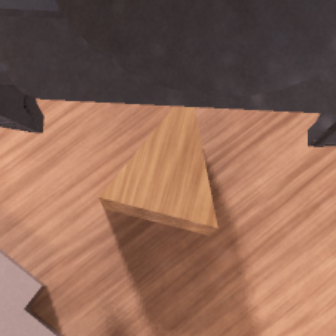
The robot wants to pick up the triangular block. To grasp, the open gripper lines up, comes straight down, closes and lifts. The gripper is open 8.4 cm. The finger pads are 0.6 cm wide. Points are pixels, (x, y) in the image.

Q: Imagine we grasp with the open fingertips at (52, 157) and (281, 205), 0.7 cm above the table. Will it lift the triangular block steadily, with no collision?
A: Yes.
